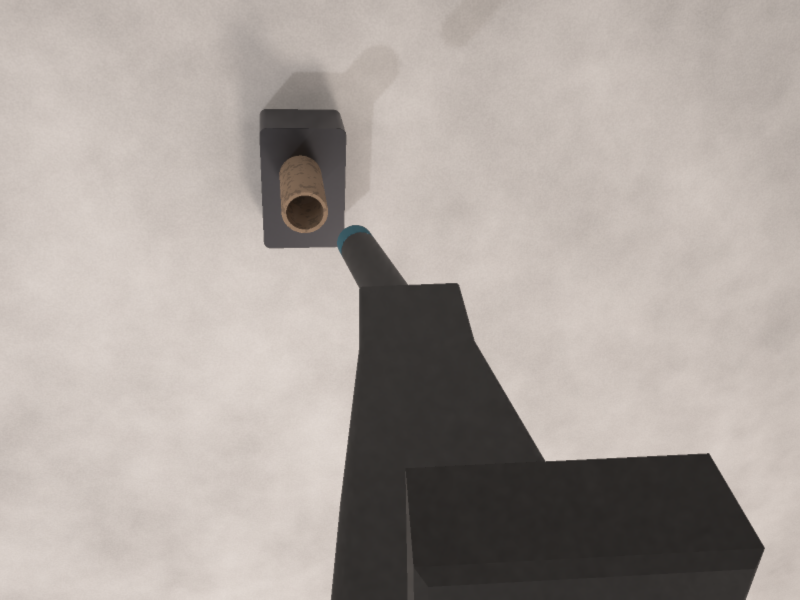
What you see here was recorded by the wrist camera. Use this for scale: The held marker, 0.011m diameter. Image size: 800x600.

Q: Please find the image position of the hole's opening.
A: x=304, y=212
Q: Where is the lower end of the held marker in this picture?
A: x=354, y=241
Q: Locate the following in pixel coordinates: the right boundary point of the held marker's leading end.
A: x=368, y=238
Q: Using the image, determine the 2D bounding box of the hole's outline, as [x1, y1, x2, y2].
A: [286, 195, 323, 229]
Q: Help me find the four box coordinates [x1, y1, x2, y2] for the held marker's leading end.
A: [339, 227, 368, 255]
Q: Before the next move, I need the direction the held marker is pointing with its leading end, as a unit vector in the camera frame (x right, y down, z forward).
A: [-0.24, -0.36, 0.90]
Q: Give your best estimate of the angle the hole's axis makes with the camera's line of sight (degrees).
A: 25
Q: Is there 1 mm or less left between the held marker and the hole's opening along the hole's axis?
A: No
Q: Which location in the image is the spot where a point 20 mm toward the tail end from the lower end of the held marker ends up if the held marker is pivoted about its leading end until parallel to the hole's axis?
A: x=362, y=273
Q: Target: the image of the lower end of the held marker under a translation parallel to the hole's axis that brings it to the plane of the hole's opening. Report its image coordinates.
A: x=348, y=215
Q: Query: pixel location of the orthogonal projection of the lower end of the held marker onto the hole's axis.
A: x=308, y=238
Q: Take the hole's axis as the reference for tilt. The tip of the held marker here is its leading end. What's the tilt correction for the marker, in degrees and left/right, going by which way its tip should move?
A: 6° right
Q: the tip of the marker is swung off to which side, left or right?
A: left
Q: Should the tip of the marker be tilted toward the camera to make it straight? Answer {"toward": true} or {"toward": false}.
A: {"toward": true}
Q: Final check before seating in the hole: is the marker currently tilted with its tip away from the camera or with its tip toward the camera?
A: It is tilted with its tip 9° away from the camera.
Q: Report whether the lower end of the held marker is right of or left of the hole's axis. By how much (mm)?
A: 13.6 mm right
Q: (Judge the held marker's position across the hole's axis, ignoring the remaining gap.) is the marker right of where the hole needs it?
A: yes
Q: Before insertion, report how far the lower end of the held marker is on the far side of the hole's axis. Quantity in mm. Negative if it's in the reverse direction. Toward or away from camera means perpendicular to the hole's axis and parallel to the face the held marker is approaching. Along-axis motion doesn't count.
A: 3.5
